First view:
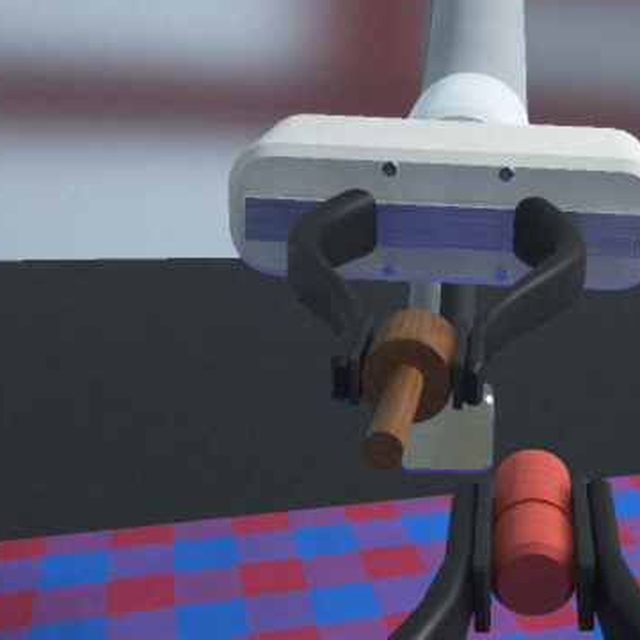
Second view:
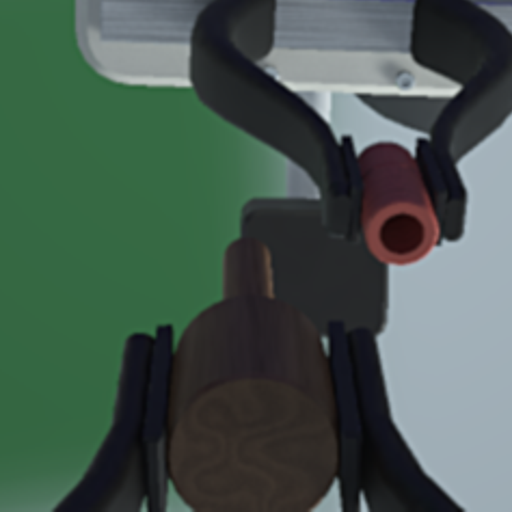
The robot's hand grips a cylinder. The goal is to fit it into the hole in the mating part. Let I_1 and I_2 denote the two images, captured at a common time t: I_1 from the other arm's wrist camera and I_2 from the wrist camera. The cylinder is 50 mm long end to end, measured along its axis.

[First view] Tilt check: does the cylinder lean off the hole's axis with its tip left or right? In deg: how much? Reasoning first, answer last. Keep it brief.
Tip at (382, 450)
30 mm back along its center line: (405, 383)
If it were straight, that would be at (404, 369)
The difference has a component of 2.7 px right
At about 5.19 px/mm, that's 2.7 / 5.19 = 0.5 mm
Its rear end leans asin(0.5 / 30) = 1° that way, so its tip points left
So: 1° left

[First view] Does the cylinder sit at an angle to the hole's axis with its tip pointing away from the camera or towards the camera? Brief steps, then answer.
Tip at (382, 450)
30 mm back along its center line: (405, 383)
If it were straight, that would be at (404, 369)
The difference has a component of 13.0 px away from the camera
At about 4.69 px/mm, that's 13.0 / 4.69 = 2.8 mm
Its rear end leans asin(2.8 / 30) = 5° that way, so its tip points towards the camera
So: towards

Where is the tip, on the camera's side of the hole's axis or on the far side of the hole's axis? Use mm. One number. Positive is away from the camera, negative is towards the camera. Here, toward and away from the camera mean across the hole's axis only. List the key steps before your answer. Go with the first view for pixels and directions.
Tip at (382, 450), hole at (532, 481)
Gap along the axis ≈ 12.2 mm
Pushed straight in, it lands at (371, 492)
Its miss has a component of 28.9 px away from the camera
Scale that way ≈ 5.78 px/mm
Offset = 28.9 / 5.78 = 5.0 mm
So: +5.0
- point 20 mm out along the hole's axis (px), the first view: (531, 417)
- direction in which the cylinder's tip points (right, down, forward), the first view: [0.01, 0.20, -0.98]
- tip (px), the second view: (246, 259)
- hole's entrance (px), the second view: (402, 233)
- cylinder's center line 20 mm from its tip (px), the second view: (248, 322)
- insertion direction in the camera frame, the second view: [-0.02, -0.28, 0.96]
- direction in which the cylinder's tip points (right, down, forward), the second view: [-0.03, -0.19, 0.98]
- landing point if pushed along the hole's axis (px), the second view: (245, 219)
